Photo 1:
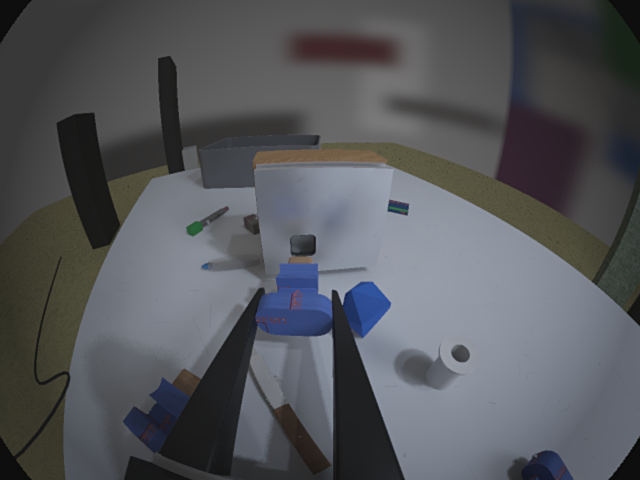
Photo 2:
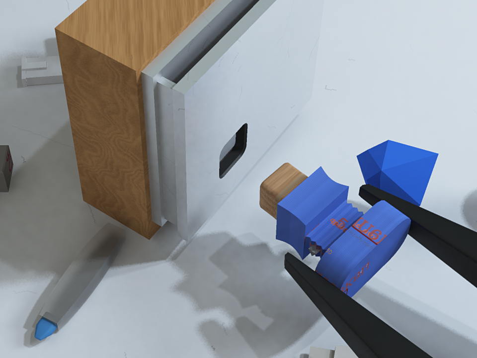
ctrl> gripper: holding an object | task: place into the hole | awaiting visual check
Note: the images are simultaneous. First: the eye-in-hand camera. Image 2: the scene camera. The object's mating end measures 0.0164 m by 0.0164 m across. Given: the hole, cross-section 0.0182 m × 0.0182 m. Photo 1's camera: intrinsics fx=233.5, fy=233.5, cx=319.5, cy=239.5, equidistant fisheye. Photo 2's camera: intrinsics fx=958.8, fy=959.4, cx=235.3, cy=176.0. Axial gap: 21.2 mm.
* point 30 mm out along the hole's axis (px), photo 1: (307, 270)
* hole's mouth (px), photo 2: (233, 151)
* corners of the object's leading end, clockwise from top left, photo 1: (289, 256), (312, 256), (312, 274), (291, 273)
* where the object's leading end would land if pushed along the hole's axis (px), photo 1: (298, 248)

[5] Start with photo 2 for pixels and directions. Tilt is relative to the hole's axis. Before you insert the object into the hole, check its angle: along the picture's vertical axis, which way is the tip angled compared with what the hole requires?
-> Up

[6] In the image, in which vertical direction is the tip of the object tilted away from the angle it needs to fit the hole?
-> Up
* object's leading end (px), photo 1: (301, 265)

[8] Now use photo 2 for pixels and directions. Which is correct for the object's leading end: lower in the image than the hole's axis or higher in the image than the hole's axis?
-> lower

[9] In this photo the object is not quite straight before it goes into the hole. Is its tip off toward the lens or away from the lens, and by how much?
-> Away from the lens, 6.3°
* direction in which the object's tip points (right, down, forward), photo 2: [-0.72, -0.55, 0.42]
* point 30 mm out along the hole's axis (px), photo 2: (297, 185)

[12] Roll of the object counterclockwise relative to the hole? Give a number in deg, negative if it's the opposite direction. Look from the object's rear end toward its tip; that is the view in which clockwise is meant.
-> +1.8
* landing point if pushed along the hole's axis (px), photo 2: (228, 159)
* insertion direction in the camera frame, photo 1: [-0.15, -0.53, 0.83]
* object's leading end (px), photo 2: (273, 184)
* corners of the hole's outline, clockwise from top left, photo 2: (246, 121), (245, 151), (220, 179), (220, 150)
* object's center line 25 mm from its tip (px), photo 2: (321, 220)
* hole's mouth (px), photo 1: (303, 246)

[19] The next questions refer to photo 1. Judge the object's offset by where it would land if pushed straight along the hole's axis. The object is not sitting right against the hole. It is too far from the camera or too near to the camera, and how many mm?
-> Too far from the camera, by 1.8 mm.
